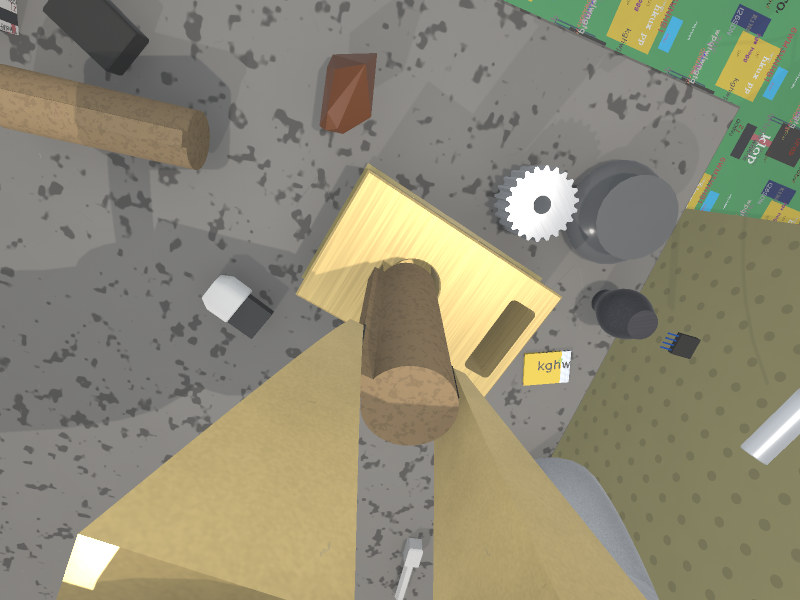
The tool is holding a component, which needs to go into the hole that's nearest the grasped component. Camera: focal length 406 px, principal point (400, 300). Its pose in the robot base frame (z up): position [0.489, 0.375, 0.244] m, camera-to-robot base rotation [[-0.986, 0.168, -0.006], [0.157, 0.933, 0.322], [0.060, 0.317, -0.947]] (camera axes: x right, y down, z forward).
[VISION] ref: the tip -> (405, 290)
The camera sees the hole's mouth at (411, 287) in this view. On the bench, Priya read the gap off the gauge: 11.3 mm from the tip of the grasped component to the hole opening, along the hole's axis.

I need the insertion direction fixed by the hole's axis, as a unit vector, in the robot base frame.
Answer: [0.00, 0.00, -1.00]
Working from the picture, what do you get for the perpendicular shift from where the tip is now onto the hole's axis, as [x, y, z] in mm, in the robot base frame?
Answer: [-3.5, 2.5, 0.0]
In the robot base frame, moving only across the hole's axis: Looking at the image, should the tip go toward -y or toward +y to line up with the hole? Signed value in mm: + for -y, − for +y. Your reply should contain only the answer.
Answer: -2
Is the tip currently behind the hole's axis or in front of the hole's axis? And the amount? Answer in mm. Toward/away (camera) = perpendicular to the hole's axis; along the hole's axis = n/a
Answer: In front, 3 mm
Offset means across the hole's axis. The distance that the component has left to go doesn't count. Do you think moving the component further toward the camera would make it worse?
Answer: Yes
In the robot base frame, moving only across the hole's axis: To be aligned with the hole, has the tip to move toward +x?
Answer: No
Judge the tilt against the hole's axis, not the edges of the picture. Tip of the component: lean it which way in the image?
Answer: Left
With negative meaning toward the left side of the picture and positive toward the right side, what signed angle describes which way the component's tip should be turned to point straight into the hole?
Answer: -5°
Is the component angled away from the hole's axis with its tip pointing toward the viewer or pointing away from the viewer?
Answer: Toward
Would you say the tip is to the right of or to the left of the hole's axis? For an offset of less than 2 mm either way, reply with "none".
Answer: Left
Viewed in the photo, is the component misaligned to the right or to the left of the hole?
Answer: Left
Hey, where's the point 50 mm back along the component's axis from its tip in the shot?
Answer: (407, 340)
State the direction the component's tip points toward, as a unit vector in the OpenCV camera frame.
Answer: [0.00, -0.41, 0.91]
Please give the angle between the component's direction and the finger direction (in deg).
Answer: 0°
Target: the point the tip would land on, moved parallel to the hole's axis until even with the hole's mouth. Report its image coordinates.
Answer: (404, 284)
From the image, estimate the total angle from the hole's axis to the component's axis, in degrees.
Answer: 6°
